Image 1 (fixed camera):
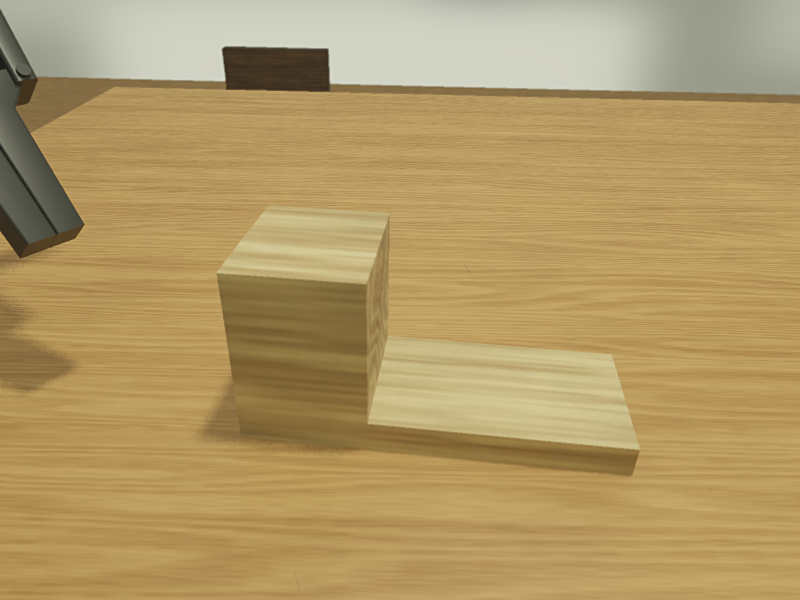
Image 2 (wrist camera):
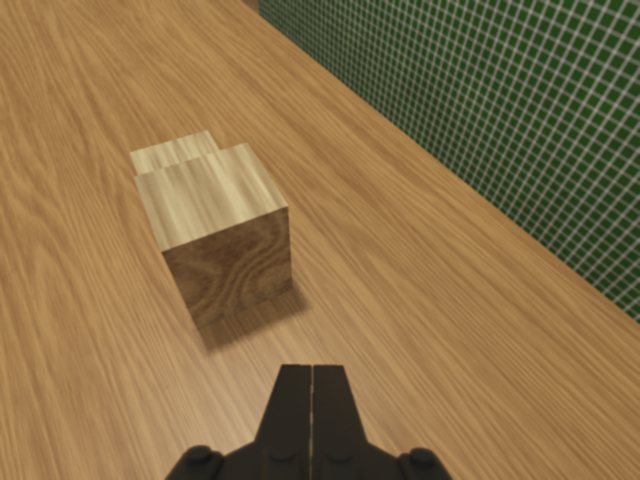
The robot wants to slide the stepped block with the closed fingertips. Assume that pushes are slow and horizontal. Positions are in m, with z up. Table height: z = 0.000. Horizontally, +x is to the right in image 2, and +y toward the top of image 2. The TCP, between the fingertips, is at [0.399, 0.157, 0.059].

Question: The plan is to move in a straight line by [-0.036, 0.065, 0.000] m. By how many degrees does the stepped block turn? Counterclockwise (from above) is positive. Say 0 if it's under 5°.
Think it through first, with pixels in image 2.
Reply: The push goes from [312, 384] to [226, 224].
In image 2, it goes mostly up.
The center of mass is at [212, 223]. Projected to the push's height, it's at [199, 176].
The push's line passes through the center of mass.
Pushing up, through the center of mass, slides it with almost no turn.
Answer: 0
